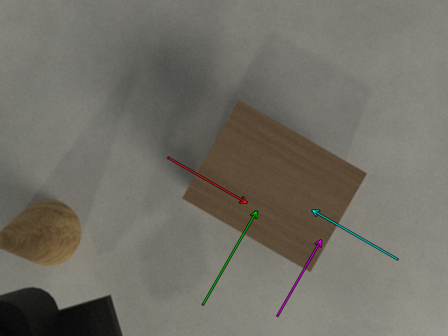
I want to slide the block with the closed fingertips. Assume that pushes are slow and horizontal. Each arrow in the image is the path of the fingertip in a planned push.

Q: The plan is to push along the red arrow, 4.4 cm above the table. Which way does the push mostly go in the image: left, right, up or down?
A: right

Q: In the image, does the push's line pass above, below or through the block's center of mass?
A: Below it

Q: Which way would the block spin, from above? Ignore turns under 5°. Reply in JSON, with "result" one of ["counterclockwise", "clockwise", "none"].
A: {"result": "counterclockwise"}
